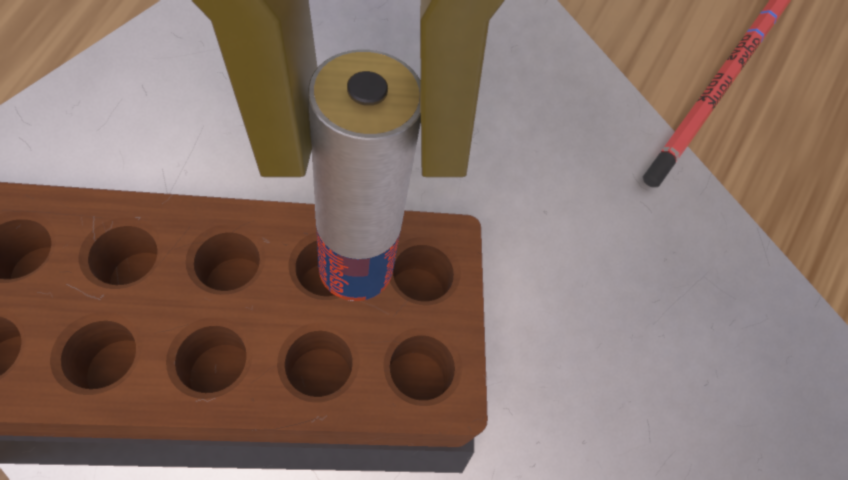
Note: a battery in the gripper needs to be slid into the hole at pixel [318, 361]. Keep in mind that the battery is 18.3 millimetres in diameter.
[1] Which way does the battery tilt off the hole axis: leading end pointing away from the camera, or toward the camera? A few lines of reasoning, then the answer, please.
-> Leading end at (356, 267)
50 mm back along its center line: (363, 147)
If it were straight, that would be at (364, 157)
The difference has a component of 9.6 px away from the camera
At about 4.76 px/mm, that's 9.6 / 4.76 = 2.0 mm
Its rear end leans asin(2.0 / 50) = 2° that way, so its leading end points toward the camera
Final answer: Toward
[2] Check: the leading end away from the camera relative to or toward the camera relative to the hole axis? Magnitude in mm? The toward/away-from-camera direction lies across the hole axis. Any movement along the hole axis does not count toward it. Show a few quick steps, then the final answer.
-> Leading end at (356, 267), hole at (318, 361)
Gap along the axis ≈ 33.5 mm
Pushed straight in, it lands at (352, 311)
Its miss has a component of 49.4 px away from the camera
Scale that way ≈ 3.33 px/mm
Offset = 49.4 / 3.33 = 14.8 mm
Final answer: 14.8 mm away
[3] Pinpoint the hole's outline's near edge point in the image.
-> (318, 395)
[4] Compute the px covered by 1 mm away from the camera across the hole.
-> 3.5
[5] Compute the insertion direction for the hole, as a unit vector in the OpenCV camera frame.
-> [-0.13, 0.43, 0.89]
